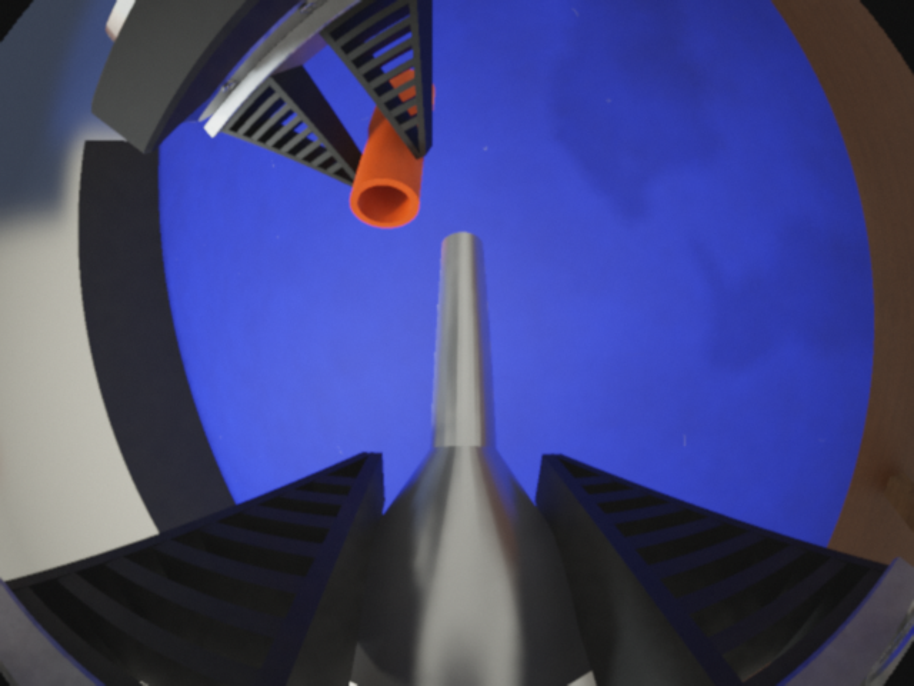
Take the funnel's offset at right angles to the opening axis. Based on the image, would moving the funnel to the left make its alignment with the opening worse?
No

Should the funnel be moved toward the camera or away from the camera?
away from the camera
